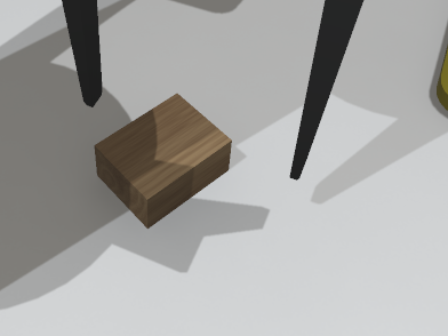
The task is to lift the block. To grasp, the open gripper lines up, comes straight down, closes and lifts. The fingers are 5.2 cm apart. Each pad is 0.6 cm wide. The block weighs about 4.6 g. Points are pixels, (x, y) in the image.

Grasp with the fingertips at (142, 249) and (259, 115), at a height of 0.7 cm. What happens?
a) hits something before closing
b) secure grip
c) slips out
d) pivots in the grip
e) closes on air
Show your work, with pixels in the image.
Way in: clear.
The fingers overlap it by 0.6 cm from their tips.
They meet a corner or a slope.
That's too steep for friction to hold.
Answer: c
